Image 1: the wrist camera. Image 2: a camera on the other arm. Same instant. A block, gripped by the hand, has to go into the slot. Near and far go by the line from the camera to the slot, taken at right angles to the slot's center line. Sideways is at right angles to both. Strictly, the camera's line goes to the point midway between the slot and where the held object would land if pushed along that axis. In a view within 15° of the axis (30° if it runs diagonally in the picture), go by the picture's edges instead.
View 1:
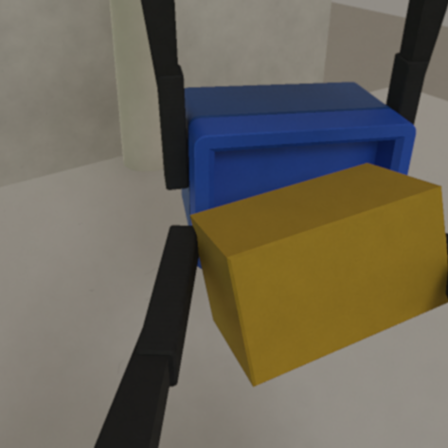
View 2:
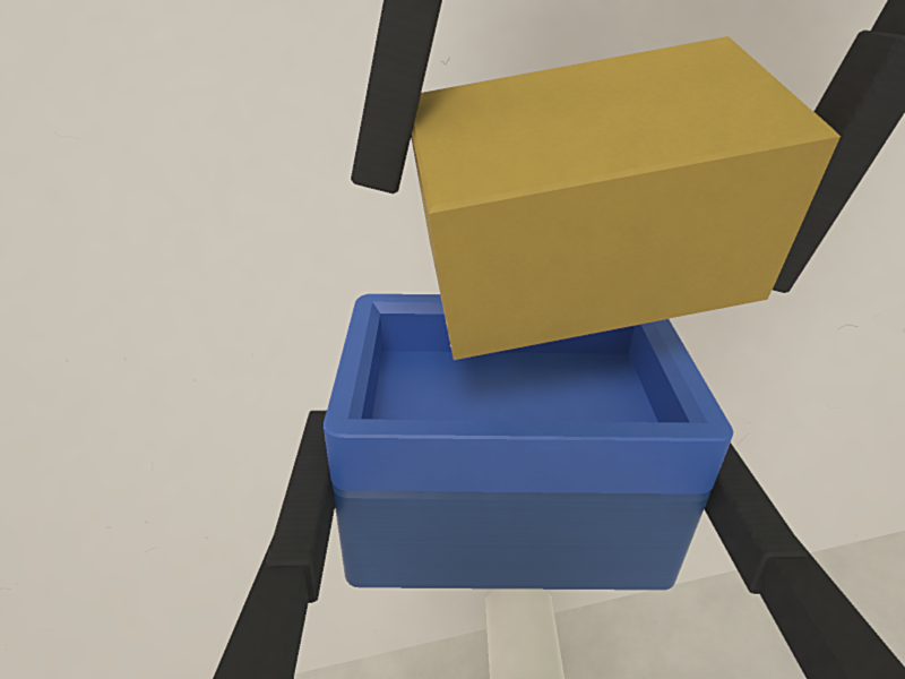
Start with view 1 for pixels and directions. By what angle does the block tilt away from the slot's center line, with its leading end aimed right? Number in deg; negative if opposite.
-14
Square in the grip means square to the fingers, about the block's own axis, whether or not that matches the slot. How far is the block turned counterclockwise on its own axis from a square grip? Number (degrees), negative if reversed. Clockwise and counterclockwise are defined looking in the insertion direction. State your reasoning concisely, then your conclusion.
Across its leading end, its midline runs from [203, 267] to [370, 211]
Square in the fingers, that would run from [201, 246] to [370, 229]
So it's rolled about 13° counterclockwise
=> +13
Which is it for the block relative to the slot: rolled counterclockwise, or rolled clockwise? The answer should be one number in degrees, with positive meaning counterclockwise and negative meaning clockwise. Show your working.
Across its leading end, its midline runs from [203, 267] to [370, 211]
Matched to the slot, that would run from [201, 254] to [370, 223]
So it's rolled about 8° counterclockwise
=> +8
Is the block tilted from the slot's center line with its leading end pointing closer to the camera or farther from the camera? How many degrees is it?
Farther, 10°
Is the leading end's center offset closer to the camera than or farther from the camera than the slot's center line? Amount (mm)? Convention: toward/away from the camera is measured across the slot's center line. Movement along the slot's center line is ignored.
Closer, 4.9 mm
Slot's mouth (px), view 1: [306, 198]
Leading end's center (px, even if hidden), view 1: [292, 237]
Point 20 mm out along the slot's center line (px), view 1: [329, 234]
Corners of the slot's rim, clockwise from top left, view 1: [215, 154], [398, 142], [381, 234], [214, 254]
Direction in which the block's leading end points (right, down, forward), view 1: [-0.37, -0.17, 0.91]
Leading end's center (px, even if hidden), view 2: [583, 270]
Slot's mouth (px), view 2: [517, 354]
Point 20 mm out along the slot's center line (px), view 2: [526, 265]
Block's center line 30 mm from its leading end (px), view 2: [596, 121]
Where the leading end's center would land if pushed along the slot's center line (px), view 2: [570, 353]
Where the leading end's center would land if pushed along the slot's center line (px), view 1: [273, 202]
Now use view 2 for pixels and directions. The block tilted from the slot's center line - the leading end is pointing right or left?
Right
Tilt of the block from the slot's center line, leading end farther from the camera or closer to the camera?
Farther
